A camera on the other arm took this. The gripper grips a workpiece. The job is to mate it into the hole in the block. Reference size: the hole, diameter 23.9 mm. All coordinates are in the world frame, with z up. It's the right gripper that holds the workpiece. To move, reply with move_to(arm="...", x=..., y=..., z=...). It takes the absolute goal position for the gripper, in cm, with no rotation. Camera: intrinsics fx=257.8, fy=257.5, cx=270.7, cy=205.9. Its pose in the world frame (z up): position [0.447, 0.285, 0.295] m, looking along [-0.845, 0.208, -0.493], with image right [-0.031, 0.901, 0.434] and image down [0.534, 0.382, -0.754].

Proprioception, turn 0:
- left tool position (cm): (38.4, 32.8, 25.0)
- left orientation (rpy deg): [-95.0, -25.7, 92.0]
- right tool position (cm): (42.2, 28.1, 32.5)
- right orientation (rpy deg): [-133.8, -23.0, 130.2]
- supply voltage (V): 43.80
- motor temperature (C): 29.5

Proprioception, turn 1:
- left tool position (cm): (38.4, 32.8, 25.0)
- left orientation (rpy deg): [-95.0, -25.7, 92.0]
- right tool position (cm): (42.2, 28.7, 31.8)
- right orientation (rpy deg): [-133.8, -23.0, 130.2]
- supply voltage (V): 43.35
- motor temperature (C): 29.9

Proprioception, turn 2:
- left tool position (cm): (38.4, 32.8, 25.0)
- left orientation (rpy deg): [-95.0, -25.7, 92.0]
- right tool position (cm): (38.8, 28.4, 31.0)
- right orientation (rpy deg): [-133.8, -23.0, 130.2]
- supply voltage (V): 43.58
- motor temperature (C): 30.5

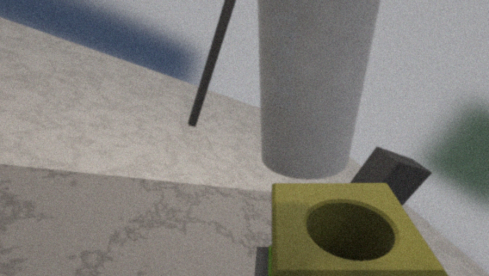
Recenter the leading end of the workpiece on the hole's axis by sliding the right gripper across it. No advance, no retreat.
move_to(arm="right", x=39.2, y=29.7, z=31.6)
